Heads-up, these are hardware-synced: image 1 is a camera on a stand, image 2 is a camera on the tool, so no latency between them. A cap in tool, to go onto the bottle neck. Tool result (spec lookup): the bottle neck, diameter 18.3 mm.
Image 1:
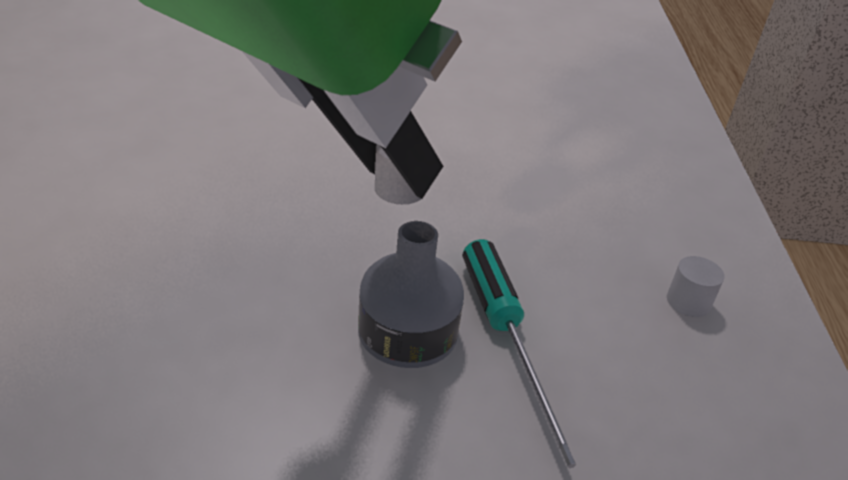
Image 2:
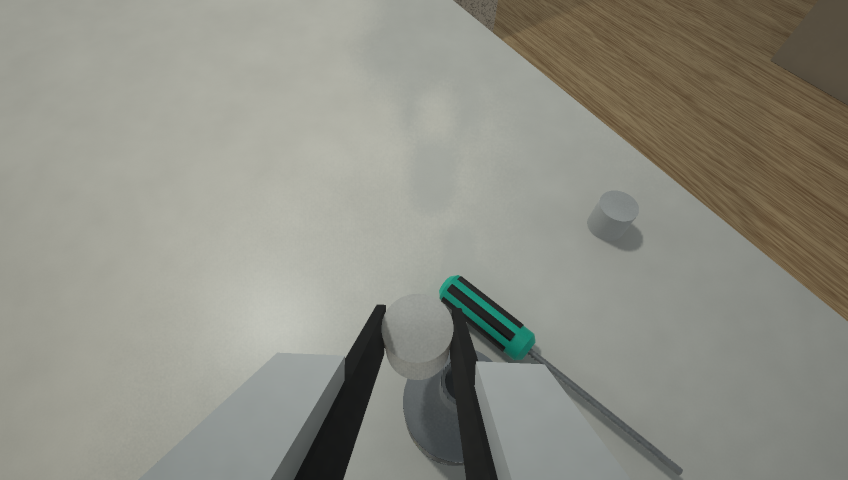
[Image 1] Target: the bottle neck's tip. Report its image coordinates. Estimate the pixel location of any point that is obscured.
(418, 232)

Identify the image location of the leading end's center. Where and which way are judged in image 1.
(400, 189)

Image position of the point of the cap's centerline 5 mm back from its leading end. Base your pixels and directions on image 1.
(401, 180)

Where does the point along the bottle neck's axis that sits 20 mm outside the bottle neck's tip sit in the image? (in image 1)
(422, 196)

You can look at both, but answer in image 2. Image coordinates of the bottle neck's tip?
(464, 381)

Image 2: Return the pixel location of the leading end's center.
(417, 347)

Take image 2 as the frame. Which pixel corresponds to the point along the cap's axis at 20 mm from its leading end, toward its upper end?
(417, 329)

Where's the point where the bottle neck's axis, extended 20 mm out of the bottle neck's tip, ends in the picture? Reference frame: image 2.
(470, 367)

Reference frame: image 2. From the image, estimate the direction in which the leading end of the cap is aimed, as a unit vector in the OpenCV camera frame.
[-0.01, 0.53, 0.85]

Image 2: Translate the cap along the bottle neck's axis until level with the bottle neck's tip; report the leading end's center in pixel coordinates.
(417, 355)

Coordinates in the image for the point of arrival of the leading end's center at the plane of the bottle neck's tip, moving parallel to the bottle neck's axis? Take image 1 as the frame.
(398, 206)

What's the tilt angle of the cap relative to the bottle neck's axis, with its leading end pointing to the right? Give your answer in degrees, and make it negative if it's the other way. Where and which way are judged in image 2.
0

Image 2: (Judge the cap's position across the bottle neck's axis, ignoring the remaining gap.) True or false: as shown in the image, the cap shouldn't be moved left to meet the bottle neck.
True

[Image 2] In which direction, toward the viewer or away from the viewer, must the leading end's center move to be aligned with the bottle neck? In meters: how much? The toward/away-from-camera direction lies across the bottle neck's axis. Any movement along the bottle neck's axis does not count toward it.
Toward, 0.007 m

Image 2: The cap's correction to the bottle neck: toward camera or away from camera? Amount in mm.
Toward camera, 7 mm.

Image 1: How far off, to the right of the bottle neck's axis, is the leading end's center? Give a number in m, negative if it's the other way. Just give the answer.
-0.010

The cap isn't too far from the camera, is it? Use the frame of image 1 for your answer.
Yes, it is.

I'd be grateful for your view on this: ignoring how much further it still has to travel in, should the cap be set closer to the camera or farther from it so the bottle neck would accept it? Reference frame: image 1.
closer
